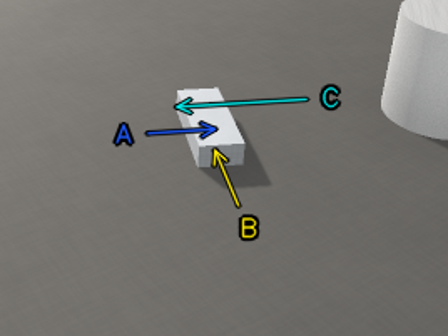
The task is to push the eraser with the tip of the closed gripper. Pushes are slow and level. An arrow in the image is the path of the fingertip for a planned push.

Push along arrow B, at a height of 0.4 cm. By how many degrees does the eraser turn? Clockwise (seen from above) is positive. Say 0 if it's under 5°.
0
